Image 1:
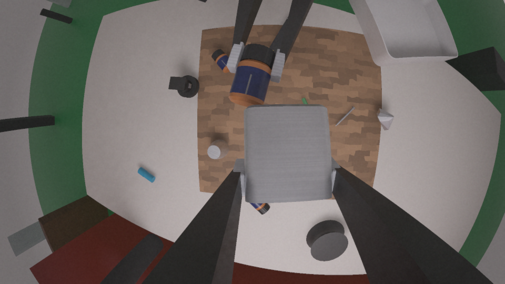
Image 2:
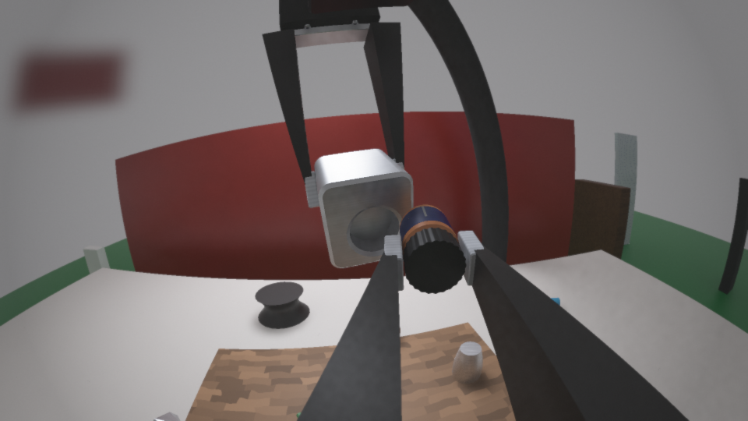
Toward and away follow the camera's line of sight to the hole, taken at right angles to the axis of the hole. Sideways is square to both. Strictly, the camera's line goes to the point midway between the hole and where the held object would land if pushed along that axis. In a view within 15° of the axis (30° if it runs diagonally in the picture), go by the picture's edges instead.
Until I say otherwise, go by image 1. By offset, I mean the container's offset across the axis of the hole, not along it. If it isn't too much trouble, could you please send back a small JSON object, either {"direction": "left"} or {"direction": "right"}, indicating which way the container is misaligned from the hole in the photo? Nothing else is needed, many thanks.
{"direction": "left"}
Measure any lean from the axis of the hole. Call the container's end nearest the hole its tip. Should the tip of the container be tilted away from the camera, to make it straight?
No
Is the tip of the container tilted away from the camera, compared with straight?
Yes
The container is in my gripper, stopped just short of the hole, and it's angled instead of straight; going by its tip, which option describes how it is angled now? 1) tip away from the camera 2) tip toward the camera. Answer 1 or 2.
1
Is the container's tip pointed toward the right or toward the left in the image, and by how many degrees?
Toward the left, 16°
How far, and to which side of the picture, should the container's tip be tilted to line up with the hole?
16° to the right
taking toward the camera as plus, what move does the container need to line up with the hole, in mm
-3.9 mm
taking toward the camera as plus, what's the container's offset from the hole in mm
+3.9 mm
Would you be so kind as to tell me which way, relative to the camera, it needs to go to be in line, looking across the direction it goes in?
Away from the camera
